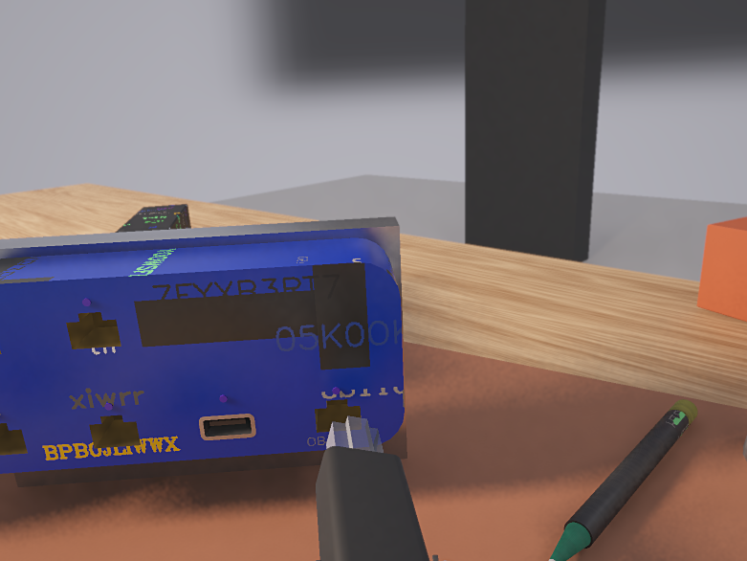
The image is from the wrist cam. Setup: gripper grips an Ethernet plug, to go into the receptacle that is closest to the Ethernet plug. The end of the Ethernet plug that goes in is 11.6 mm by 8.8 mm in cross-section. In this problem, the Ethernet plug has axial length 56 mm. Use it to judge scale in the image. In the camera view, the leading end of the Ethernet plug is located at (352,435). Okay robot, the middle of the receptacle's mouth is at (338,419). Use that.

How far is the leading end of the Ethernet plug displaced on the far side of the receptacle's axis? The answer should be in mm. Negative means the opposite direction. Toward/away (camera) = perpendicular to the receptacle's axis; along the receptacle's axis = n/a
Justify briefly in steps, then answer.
Leading end at (352,435), receptacle at (338,419)
Gap along the axis ≈ 13.4 mm
Pushed straight in, it lands at (350,409)
Its miss has a component of 9.4 px to the near side
Scale that way ≈ 3.29 px/mm
Offset = 9.4 / 3.29 = 2.9 mm
So: -2.9

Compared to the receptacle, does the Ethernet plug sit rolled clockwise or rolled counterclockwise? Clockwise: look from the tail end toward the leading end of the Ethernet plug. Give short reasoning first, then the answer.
Across its leading end, its midline runs from (329,432) to (374,439)
Matched to the receptacle, that would run from (328,438) to (375,433)
So it's rolled about 17° clockwise
So: clockwise

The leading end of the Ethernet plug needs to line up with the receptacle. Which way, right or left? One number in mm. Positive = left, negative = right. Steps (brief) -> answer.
Leading end at (352,435), receptacle at (338,419)
Gap along the axis ≈ 13.4 mm
Pushed straight in, it lands at (350,409)
Its miss has a component of 12.8 px right
Scale that way ≈ 3.72 px/mm
Offset = 12.8 / 3.72 = 3.4 mm
So: 3.4

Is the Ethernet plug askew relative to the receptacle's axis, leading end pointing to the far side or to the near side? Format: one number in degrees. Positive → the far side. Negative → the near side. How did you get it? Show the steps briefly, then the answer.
Leading end at (352,435)
30 mm back along its center line: (366,517)
If it were straight, that would be at (355,515)
The difference has a component of 3.4 px to the far side
At about 4.13 px/mm, that's 3.4 / 4.13 = 0.8 mm
Its tail end leans asin(0.8 / 30) = 2° that way, so its leading end points to the near side
So: -2

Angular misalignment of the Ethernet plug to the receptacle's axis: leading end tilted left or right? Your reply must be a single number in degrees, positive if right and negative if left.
-4

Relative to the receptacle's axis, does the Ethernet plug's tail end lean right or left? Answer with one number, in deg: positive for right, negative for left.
4
